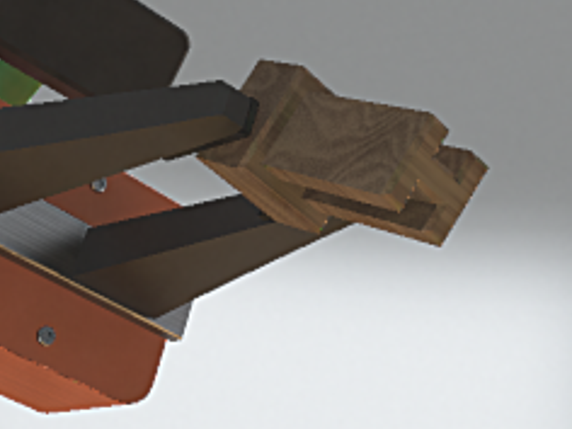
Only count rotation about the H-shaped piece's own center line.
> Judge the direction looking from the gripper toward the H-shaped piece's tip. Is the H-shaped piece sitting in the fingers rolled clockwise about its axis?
no

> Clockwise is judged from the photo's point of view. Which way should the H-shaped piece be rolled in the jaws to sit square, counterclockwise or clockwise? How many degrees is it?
6° counterclockwise

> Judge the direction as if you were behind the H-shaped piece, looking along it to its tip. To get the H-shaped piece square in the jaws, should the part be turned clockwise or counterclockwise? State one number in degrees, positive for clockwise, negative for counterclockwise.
6

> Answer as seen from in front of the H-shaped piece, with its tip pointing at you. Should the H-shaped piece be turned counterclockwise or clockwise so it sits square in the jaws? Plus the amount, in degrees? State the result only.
6° counterclockwise
